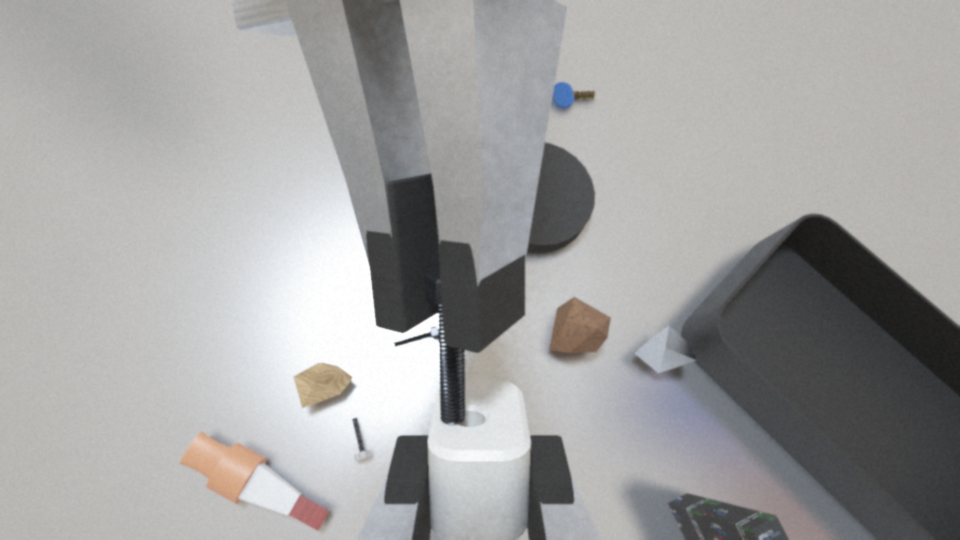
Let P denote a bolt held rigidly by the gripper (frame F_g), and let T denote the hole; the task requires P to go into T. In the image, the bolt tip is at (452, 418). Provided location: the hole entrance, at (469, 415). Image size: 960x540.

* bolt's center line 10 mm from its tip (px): (452, 379)
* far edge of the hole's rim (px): (469, 407)
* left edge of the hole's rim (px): (453, 415)
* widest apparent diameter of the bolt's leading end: 25 px
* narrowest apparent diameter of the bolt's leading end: 14 px
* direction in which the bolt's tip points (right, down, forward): [0.00, 0.97, 0.26]
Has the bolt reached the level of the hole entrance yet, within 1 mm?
yes
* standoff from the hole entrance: 0 mm
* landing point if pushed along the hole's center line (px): (452, 419)
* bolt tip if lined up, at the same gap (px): (469, 414)
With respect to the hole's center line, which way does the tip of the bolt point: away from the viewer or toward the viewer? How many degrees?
0 degrees
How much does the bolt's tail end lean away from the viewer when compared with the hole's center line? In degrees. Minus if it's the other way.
0
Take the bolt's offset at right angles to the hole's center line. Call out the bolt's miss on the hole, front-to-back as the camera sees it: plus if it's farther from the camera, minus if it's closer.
-1 mm
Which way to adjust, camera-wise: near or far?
Far.
